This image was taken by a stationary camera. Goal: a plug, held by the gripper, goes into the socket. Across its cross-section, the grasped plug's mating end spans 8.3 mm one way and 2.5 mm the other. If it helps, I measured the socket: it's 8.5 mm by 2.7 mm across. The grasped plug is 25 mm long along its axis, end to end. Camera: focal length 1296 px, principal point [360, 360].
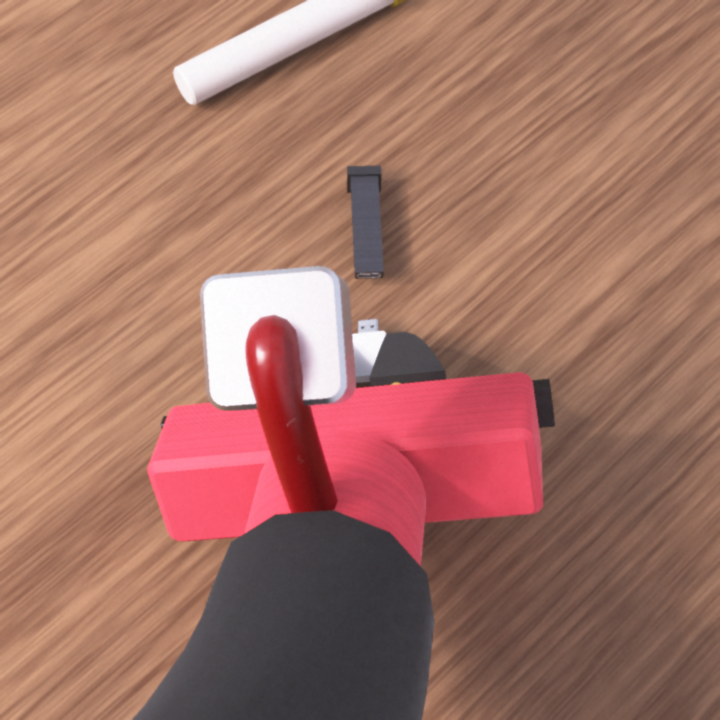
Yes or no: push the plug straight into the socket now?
No. Tilt the plug's rear end 2° right, pivoting on its leading end. Twist it 13° clockwise, as seen from its rear end. Shift the plug 1.3 mm right and 1.2 mm to the far side. Then push it straight in.
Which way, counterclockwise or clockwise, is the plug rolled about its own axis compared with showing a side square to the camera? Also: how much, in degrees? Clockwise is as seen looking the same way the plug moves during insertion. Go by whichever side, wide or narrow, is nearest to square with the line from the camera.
Counterclockwise, 11°
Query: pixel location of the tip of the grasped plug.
[368, 321]
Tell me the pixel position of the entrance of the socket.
[369, 275]
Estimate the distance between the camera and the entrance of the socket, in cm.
50.3 cm
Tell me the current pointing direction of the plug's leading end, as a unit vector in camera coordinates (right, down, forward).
[0.00, -0.88, 0.47]
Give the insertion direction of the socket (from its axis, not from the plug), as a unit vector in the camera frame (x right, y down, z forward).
[-0.04, -0.89, 0.45]
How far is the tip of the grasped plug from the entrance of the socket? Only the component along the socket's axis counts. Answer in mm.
20.6 mm
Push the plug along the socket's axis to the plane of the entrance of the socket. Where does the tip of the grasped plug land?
[365, 274]
